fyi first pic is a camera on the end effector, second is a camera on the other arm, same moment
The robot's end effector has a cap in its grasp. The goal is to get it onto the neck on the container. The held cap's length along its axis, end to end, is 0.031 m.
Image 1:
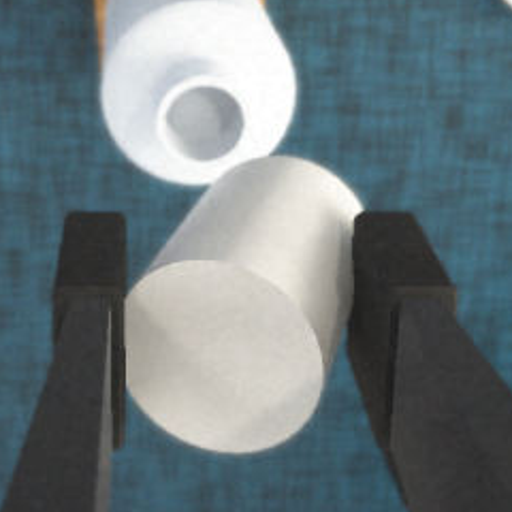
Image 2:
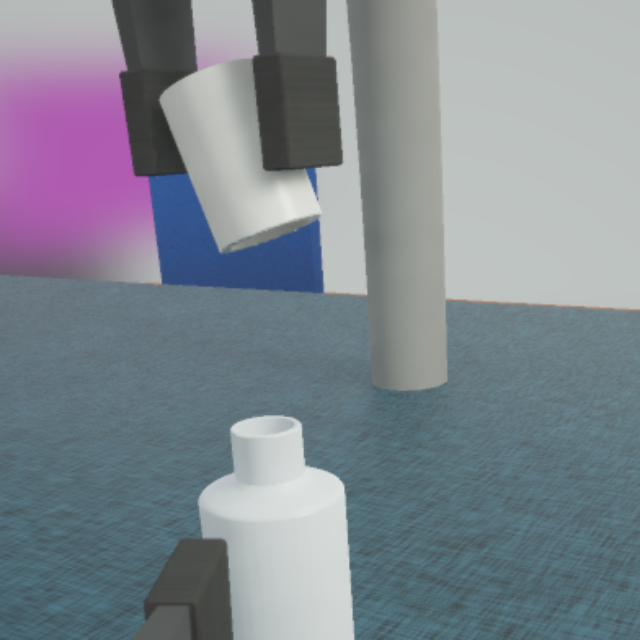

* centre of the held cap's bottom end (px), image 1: (282, 237)
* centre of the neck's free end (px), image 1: (204, 123)
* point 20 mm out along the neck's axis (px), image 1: (213, 167)
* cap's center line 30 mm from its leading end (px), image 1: (218, 353)
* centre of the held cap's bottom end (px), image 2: (271, 234)
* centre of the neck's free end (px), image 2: (265, 425)
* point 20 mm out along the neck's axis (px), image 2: (257, 338)
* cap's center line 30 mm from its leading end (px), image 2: (215, 89)
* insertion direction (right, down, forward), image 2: [0.04, 0.94, 0.35]
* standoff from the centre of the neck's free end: 42.5 mm
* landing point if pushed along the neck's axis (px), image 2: (288, 430)
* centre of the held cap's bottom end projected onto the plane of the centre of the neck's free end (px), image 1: (247, 130)
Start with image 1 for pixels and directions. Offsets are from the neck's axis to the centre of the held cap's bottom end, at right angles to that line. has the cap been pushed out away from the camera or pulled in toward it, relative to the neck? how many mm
pushed out away from the camera, 3.0 mm
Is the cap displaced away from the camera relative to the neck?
Yes
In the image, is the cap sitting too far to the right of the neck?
Yes
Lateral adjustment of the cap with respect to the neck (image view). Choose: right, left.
Left
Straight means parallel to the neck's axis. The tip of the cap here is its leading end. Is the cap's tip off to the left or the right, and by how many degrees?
The right, 20°
